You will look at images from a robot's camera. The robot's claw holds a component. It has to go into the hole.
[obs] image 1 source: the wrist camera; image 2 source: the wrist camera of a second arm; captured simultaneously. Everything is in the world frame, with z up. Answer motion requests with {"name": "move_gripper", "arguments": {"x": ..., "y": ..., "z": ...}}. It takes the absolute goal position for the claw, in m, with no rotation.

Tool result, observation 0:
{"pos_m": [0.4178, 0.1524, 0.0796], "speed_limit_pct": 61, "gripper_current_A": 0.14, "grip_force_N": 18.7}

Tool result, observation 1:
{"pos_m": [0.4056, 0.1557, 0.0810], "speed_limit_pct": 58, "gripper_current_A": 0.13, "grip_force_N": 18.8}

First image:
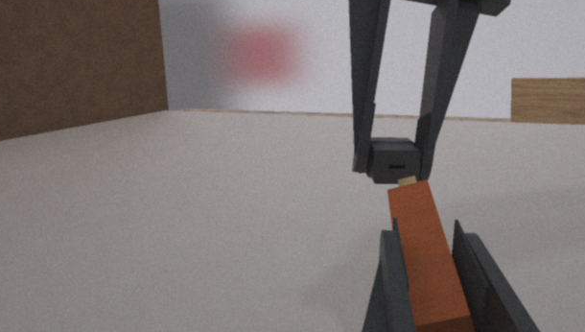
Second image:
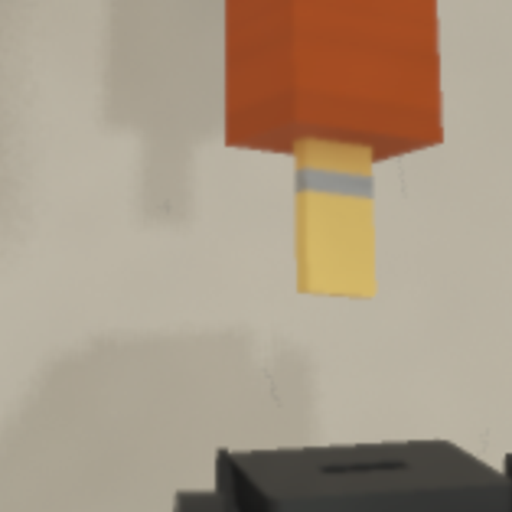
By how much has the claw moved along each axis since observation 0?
[-0.0122, 0.0033, 0.0014]

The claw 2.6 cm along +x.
{"name": "move_gripper", "arguments": {"x": 0.4316, "y": 0.1557, "z": 0.0810}}
